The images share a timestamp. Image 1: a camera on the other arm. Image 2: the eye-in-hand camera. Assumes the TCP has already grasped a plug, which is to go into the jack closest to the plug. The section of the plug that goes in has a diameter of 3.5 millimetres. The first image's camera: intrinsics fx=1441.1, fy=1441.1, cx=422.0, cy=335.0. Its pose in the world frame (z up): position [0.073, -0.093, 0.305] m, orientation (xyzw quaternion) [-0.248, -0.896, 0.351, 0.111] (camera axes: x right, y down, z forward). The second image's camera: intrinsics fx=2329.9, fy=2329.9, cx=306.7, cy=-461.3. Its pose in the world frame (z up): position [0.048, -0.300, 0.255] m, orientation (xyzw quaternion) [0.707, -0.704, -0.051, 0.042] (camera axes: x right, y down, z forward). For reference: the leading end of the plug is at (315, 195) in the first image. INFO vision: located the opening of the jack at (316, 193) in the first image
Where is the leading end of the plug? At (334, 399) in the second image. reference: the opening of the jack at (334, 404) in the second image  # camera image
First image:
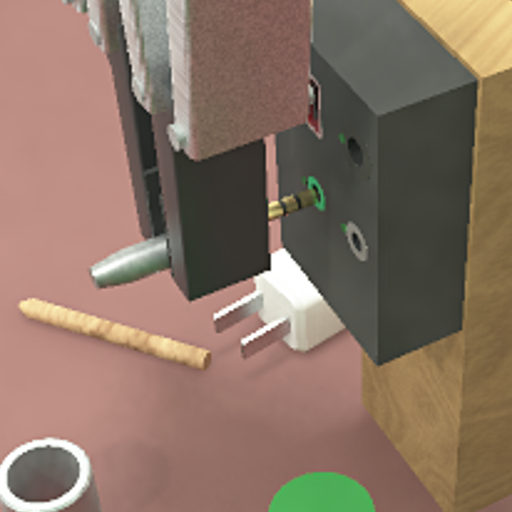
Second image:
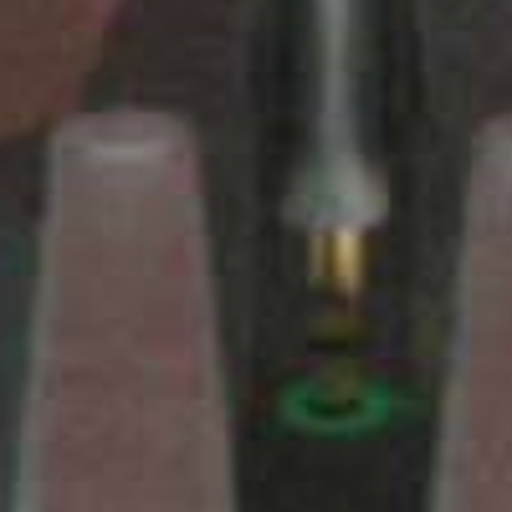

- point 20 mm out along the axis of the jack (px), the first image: (231, 225)
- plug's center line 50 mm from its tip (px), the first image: (95, 278)
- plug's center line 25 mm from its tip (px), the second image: (335, 55)
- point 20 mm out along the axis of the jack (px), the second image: (335, 129)
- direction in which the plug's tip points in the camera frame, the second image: [0.00, 0.99, 0.13]
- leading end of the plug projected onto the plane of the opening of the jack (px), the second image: (334, 401)
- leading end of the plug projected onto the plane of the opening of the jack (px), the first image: (316, 194)

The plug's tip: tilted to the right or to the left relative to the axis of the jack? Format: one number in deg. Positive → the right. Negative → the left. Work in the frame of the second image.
0
